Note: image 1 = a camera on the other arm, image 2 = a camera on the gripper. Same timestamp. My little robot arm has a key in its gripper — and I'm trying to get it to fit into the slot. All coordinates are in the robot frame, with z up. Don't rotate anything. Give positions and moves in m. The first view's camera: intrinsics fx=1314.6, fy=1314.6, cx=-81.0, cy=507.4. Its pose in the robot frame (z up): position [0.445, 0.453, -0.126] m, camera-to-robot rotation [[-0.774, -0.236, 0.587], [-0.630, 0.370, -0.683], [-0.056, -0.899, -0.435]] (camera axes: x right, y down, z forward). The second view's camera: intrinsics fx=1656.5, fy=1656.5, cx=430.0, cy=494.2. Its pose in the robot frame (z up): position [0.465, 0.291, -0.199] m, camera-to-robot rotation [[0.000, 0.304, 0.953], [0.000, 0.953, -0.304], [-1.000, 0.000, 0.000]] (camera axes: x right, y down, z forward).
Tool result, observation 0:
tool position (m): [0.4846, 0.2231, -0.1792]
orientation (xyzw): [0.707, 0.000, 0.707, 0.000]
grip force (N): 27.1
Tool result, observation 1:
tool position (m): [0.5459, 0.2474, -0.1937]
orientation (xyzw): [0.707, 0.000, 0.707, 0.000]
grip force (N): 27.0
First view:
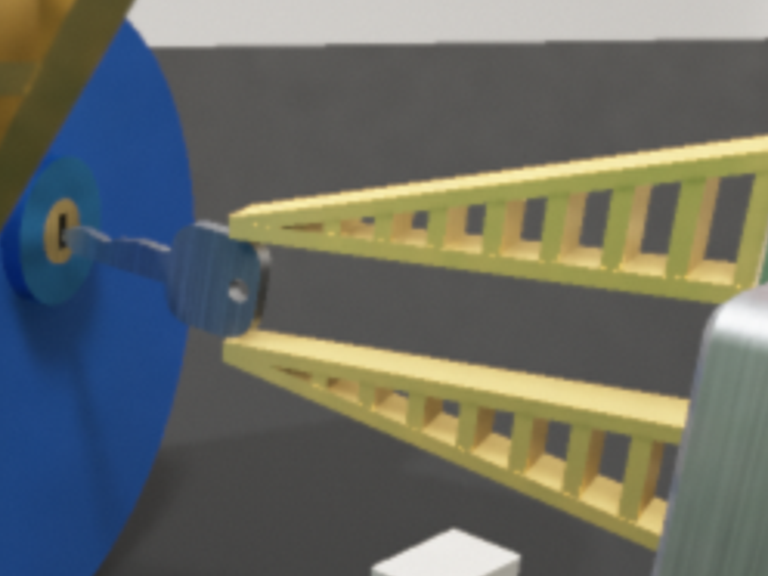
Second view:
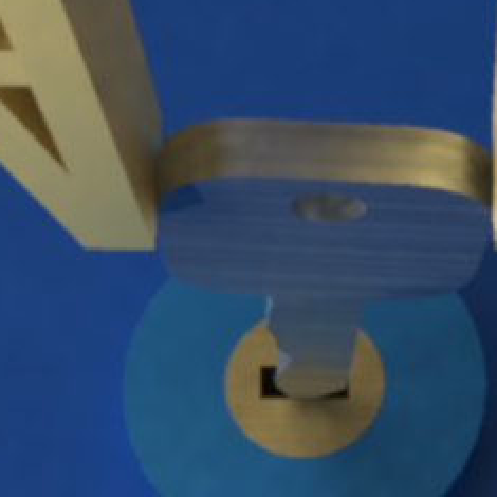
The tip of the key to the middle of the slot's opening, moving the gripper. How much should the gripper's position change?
[0.0015, -0.0007, 0.0000]
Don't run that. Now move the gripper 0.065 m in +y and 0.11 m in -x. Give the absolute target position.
[0.4359, 0.3124, -0.1937]
